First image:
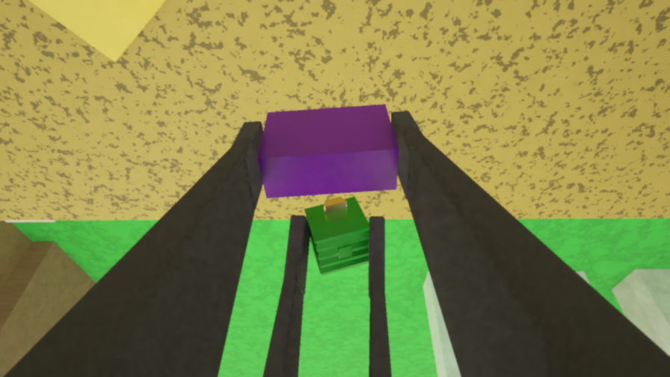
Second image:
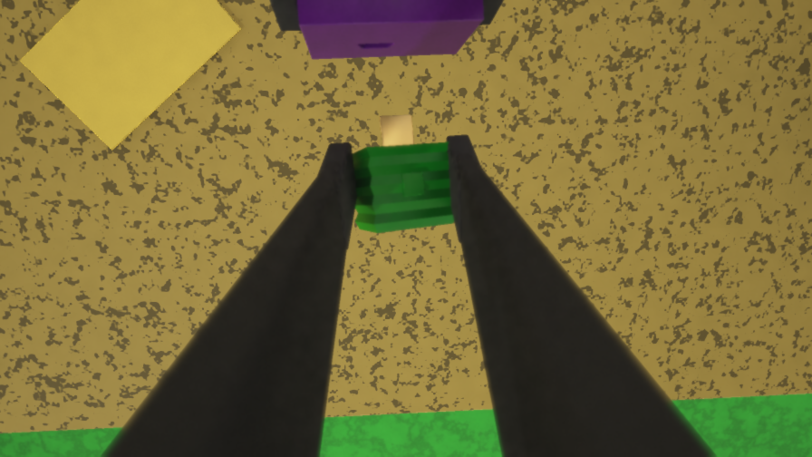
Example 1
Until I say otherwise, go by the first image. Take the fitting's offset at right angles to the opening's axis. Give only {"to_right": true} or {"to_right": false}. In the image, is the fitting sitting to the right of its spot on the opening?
{"to_right": true}
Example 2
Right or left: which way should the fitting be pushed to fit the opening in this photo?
It should be pushed to the left.
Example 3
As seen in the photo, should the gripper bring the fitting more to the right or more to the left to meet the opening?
It should bring it more to the left.
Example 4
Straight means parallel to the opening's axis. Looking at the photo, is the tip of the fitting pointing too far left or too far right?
It's pointing too far left.
